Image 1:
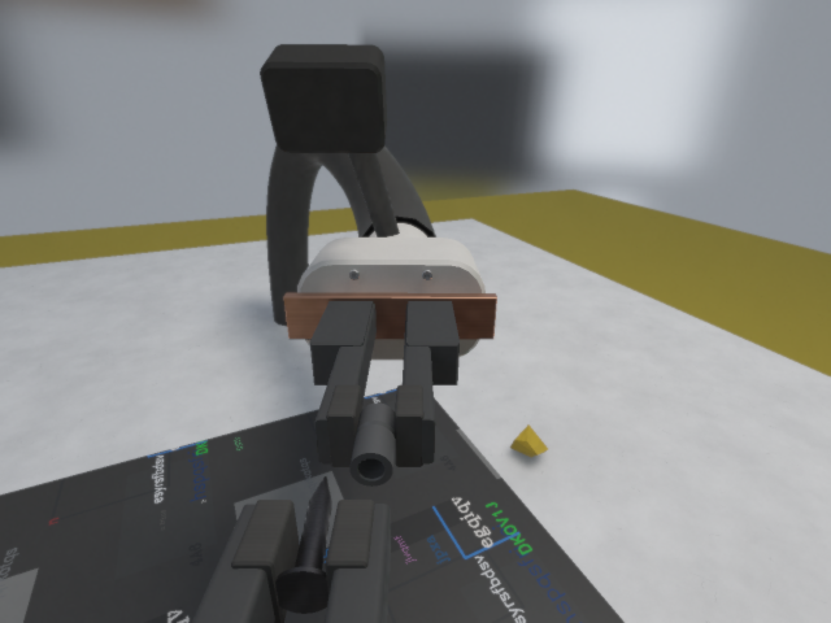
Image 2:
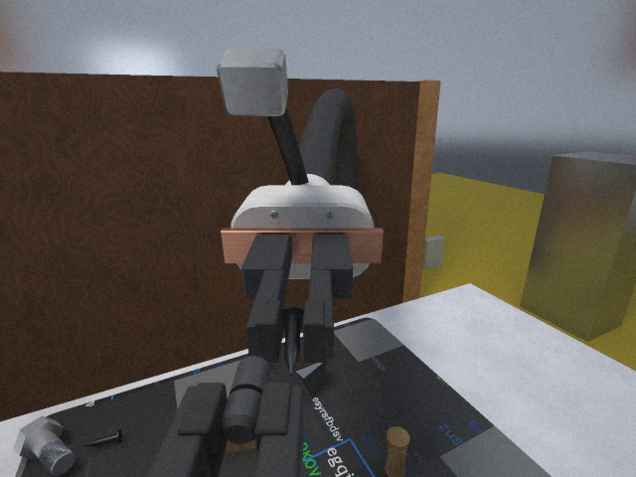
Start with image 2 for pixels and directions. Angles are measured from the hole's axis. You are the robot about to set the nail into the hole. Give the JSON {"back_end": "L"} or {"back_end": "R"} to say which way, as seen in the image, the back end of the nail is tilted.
{"back_end": "L"}
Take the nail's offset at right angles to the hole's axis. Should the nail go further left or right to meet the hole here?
left
